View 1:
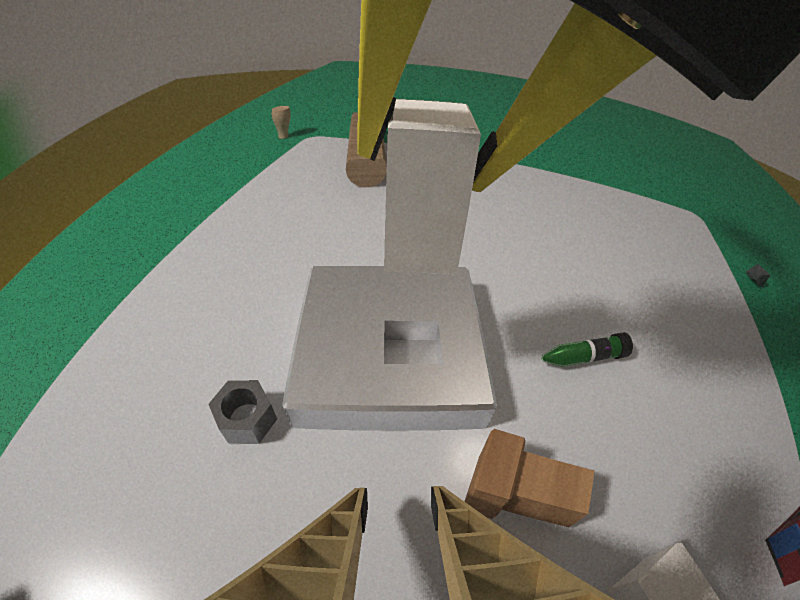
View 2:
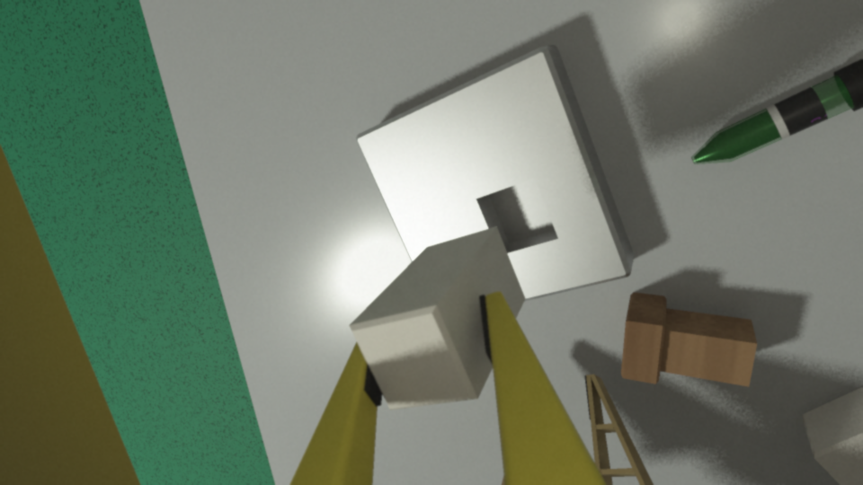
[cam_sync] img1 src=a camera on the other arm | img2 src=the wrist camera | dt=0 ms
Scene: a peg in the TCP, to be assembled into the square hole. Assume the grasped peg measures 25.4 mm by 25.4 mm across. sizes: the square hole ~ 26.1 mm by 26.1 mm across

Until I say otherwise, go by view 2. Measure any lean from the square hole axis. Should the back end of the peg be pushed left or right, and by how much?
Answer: Left, 2°
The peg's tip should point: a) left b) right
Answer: b
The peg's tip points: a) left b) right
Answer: a
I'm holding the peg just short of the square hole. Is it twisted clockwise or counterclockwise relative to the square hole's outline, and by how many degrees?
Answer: Clockwise, 2 degrees.
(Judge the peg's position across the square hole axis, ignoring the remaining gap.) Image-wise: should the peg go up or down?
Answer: Up
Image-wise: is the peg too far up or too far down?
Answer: Too far down
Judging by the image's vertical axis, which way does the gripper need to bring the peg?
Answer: Up
